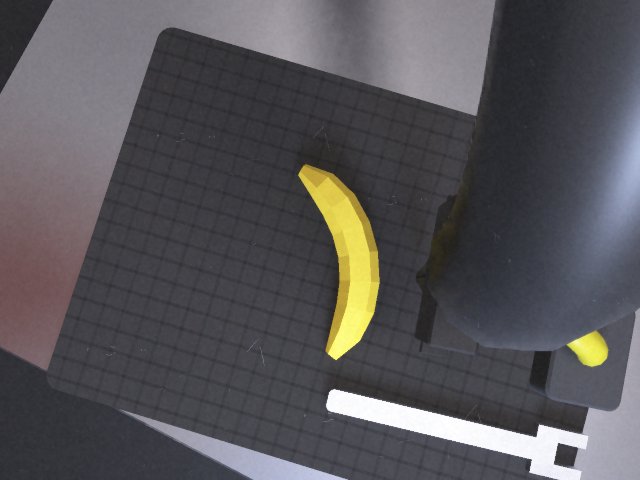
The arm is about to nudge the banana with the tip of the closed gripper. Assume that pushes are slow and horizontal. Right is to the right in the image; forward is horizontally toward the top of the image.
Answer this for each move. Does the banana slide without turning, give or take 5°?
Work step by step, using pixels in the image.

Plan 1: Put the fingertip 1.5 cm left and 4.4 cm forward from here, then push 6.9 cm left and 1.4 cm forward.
Center of mass: [348, 256]
Path: [402, 221] to [313, 203]
Looking along the push, its line passes 3.4 cm right of the center of mass.
Pushing on the right turns it counterclockwise.
Answer: No
